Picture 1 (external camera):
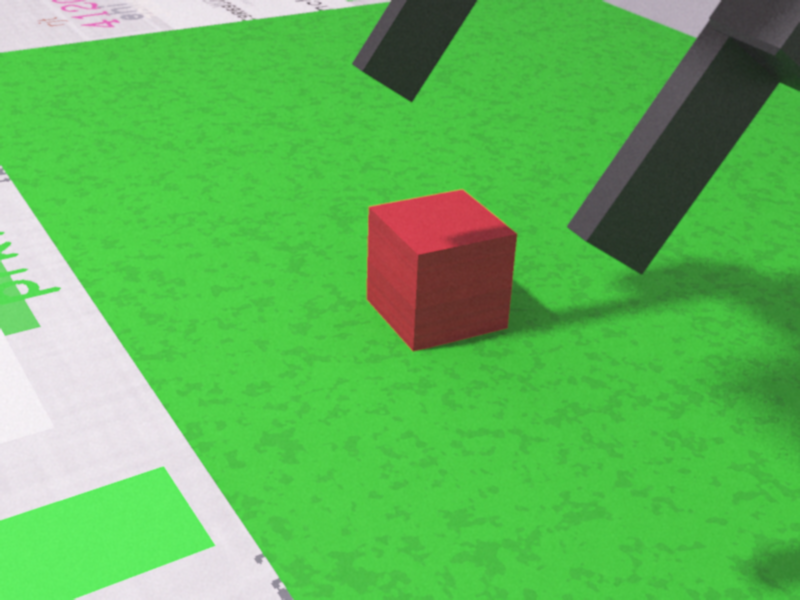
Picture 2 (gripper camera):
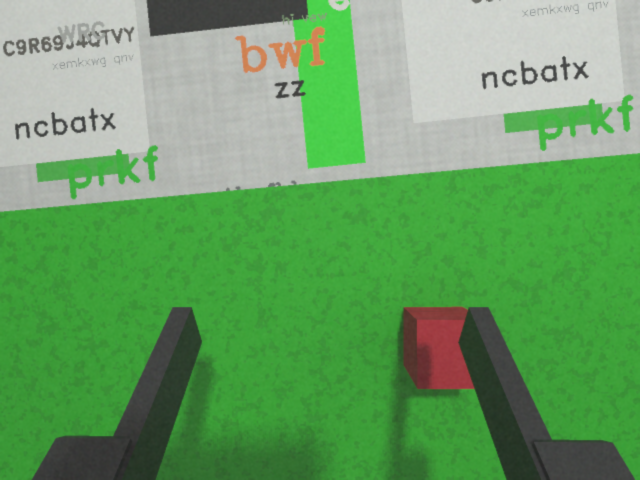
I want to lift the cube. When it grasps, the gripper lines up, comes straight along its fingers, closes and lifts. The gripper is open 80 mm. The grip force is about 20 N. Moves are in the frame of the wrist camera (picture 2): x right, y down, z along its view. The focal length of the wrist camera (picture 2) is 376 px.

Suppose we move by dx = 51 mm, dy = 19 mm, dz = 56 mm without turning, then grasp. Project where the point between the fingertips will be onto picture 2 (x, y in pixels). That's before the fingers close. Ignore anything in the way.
(440, 338)

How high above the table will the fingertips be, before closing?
14 mm

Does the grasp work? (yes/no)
yes
